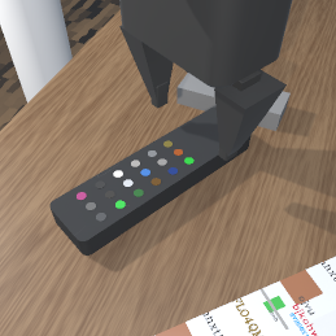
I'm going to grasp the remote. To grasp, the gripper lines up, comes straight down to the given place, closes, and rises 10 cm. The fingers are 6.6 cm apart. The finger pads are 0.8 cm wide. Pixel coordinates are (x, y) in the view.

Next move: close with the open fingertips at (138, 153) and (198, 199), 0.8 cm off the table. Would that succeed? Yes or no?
Yes
